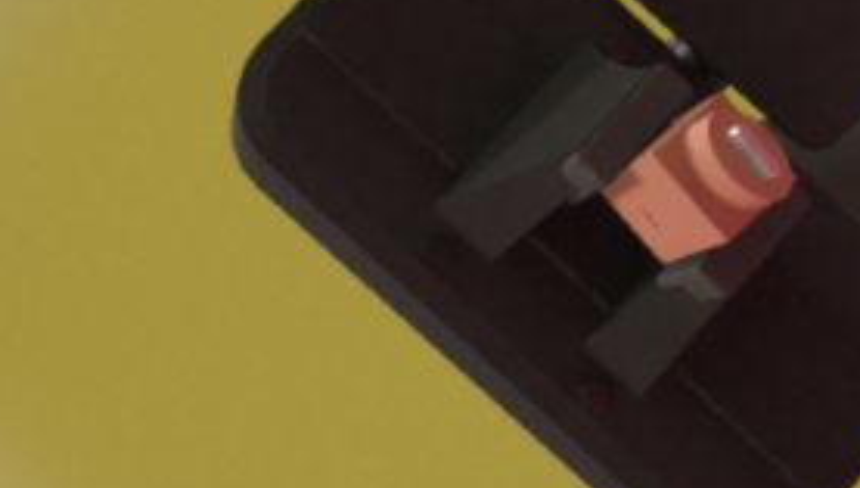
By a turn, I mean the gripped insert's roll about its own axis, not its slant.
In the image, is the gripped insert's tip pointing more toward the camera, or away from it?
Toward

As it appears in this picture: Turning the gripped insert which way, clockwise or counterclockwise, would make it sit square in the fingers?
Counterclockwise

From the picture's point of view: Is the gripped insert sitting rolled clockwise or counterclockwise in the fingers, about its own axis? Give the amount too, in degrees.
6.3° clockwise
